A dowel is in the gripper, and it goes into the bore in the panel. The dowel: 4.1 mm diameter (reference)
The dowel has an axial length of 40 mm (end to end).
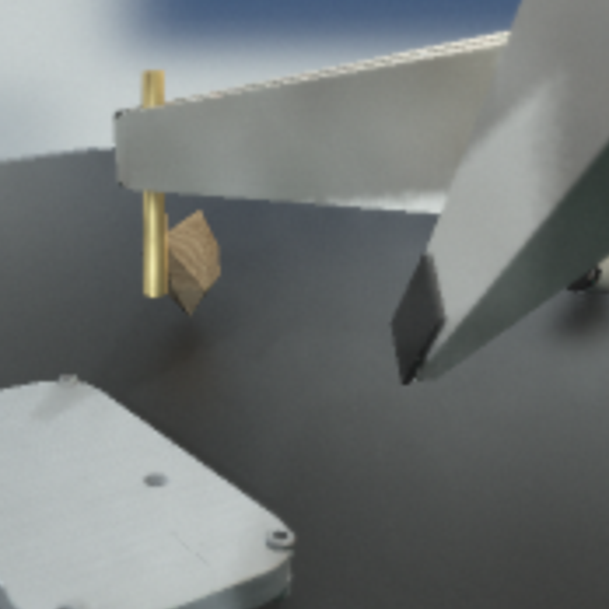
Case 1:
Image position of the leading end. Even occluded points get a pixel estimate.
(154, 293)
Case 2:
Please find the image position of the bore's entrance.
(156, 480)
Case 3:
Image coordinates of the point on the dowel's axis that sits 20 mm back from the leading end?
(154, 186)
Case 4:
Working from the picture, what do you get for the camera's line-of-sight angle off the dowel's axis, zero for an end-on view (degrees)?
74
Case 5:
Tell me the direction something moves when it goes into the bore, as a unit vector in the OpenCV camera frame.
[0.00, 0.93, 0.38]
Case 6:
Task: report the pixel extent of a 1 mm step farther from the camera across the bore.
2.3
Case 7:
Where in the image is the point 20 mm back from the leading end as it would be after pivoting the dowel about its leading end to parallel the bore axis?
(154, 186)
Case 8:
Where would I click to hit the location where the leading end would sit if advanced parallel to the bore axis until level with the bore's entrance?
(155, 482)
